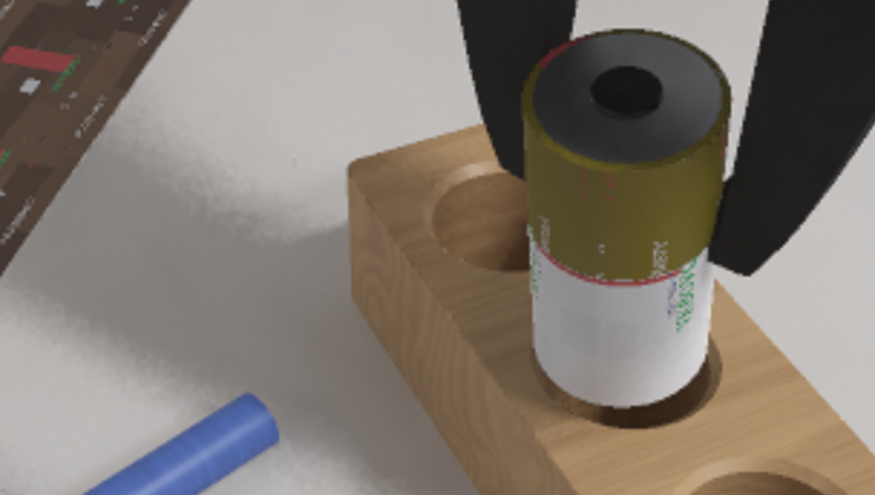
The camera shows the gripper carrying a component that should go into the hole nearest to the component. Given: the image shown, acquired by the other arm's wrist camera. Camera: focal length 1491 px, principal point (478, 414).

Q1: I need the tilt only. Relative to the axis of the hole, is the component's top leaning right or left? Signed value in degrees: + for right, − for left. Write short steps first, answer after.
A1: Lower end at (620, 338)
50 mm back along its center line: (625, 146)
If it were straight, that would be at (650, 122)
The difference has a component of 21.7 px left
At about 6.09 px/mm, that's 21.7 / 6.09 = 3.6 mm
Its top leans asin(3.6 / 50) = 4° that way, so its lower end points right
Final answer: -4

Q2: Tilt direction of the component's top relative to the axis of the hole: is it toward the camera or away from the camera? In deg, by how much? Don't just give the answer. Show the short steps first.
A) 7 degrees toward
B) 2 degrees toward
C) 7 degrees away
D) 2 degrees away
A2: If it were straight, the component would be seen about 46° from end-on
It's seen about 39° from end-on
Its top leans 46 - 39 = 7° toward the camera, so its lower end points away from the camera
Final answer: A

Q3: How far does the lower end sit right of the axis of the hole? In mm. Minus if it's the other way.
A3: -1.7

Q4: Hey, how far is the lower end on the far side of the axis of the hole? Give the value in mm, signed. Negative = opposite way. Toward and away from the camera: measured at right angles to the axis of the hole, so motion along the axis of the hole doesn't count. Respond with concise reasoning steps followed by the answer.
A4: Lower end at (620, 338), hole at (626, 359)
Gap along the axis ≈ 8.8 mm
Pushed straight in, it lands at (615, 370)
Its miss has a component of 13.0 px toward the camera
Scale that way ≈ 3.61 px/mm
Offset = 13.0 / 3.61 = 3.6 mm
Final answer: -3.6
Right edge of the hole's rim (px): (711, 370)
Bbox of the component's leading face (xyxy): [534, 273, 707, 407]
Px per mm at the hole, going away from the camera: 3.6
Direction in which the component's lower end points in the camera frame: [0.06, 0.58, 0.81]
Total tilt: 9 degrees
